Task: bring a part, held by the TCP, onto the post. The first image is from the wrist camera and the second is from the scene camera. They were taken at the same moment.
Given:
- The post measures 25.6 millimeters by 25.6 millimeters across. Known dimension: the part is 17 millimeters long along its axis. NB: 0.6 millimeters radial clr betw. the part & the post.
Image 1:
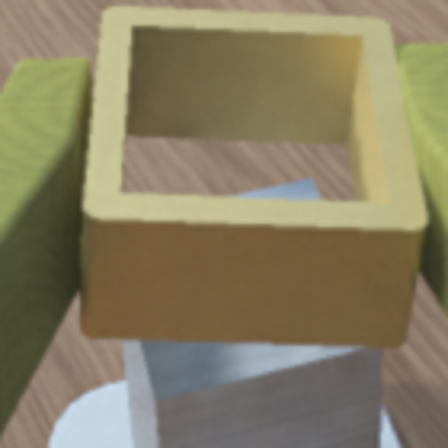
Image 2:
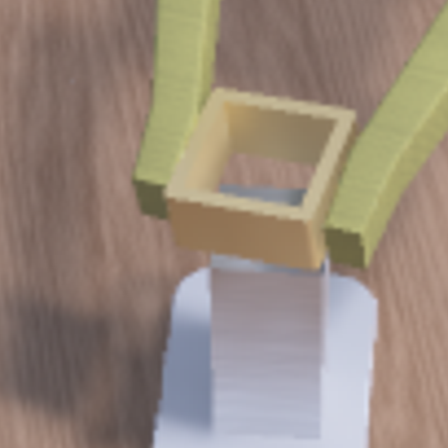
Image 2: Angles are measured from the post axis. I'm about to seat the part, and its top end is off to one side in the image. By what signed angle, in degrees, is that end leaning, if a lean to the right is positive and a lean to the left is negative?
-6°
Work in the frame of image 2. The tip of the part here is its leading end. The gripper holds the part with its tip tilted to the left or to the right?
The tip is tilted to the right.
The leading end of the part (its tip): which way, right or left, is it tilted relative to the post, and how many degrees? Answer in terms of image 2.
Right, 6°
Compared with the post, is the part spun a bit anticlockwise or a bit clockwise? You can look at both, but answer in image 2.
clockwise
